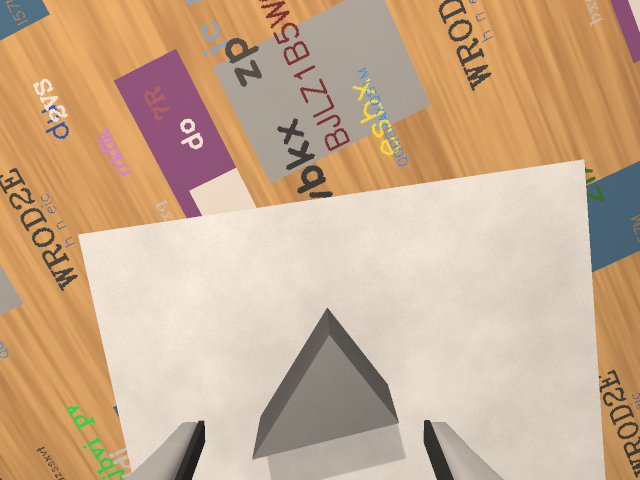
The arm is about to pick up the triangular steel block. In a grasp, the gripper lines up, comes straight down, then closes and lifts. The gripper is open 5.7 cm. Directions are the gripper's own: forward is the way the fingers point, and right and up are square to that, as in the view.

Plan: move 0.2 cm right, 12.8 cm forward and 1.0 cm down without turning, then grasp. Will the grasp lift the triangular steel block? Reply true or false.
false
